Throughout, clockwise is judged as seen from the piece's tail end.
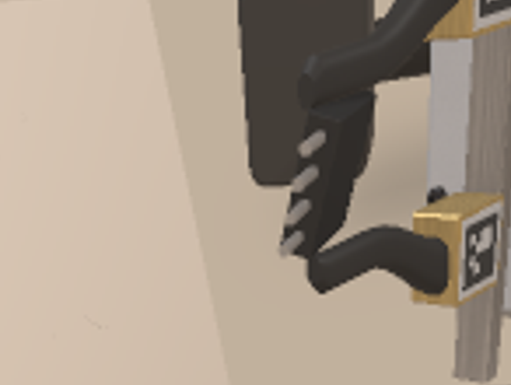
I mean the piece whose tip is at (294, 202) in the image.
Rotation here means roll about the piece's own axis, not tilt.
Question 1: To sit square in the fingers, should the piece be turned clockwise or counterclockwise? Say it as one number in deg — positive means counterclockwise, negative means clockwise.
-18
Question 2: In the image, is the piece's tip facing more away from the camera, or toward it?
Toward
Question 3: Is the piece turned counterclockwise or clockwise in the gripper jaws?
Counterclockwise
